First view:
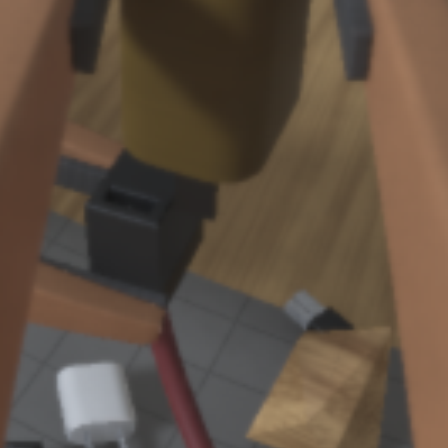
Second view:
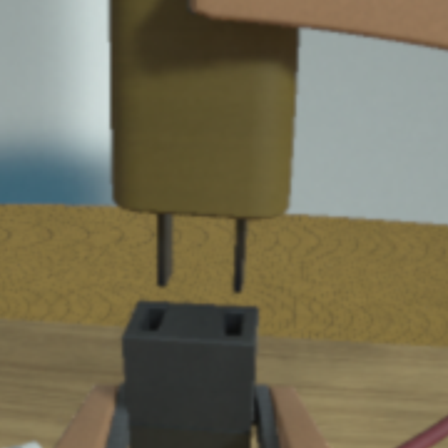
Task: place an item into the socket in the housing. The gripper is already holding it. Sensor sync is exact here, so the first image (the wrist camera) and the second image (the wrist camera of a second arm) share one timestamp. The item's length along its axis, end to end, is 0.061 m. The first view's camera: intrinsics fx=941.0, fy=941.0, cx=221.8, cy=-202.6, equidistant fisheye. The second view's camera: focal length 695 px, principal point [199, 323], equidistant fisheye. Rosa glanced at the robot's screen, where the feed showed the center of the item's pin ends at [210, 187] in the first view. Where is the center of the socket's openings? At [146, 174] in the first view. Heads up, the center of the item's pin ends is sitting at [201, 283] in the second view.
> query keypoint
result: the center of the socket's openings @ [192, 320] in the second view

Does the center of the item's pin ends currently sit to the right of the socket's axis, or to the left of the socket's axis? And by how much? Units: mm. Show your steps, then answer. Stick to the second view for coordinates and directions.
Tip at [201, 283], socket at [192, 320]
Gap along the axis ≈ 1.1 mm
Pushed straight in, it lands at [201, 289]
Its miss has a component of 9.4 px to the right
Scale that way ≈ 6.09 px/mm
Offset = 9.4 / 6.09 = 1.5 mm
=> right, 1.5 mm

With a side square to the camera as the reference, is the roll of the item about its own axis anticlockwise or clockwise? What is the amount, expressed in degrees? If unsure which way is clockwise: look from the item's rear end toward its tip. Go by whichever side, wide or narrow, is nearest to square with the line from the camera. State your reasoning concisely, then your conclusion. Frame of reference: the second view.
Across its tip, its midline runs from [160, 280] to [243, 286]
Square to the camera, that would run from [160, 282] to [243, 284]
So it's rolled about 8° clockwise
=> clockwise, 8°

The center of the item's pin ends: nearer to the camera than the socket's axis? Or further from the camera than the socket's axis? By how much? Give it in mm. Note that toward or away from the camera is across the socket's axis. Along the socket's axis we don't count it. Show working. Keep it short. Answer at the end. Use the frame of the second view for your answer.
The second view: tip at [201, 283], socket at [192, 320]
The first view: tip at [210, 187], socket at [146, 174]
Let g be the gap along the axis, d the offset away from the second view's camera, and s the offset to the right in the second view
s ≈ 1.5 mm
In the second view it looks 6.2 mm out along the axis: 0.88 g + 0.48 d = 6.2
In the first view it looks 9.9 mm across the axis (right is positive): 0.96 d - 0.29 s = 9.9
Solving: g = 1.2 mm, d = 10.8 mm
=> further, 10.8 mm
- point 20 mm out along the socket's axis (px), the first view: [143, 77]
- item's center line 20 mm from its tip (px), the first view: [215, 91]
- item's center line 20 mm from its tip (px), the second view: [204, 169]
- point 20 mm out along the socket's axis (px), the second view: [191, 199]
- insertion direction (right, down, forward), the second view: [0.00, 0.88, 0.48]
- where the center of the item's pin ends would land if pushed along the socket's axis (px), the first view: [210, 192]
